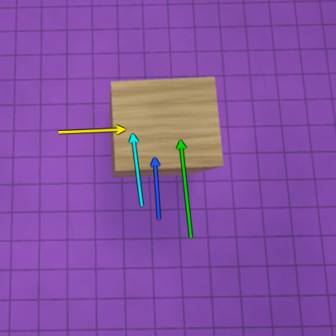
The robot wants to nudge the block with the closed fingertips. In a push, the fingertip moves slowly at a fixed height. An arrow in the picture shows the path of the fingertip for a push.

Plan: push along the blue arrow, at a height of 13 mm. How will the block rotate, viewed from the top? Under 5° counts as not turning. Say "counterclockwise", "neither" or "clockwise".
neither
